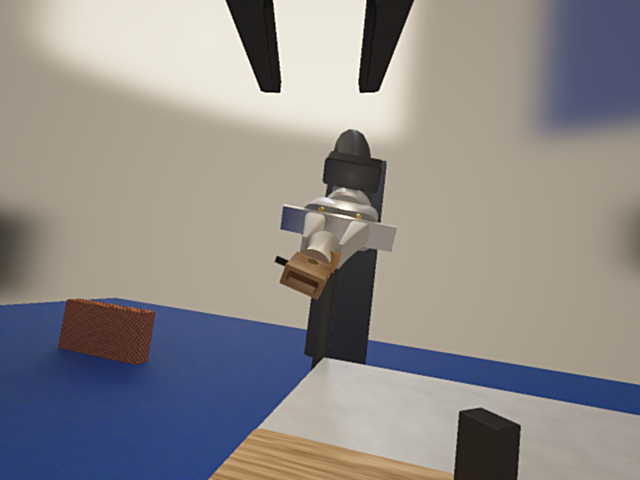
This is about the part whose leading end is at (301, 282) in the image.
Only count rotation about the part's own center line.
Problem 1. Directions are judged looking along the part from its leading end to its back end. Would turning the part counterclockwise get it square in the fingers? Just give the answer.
Yes
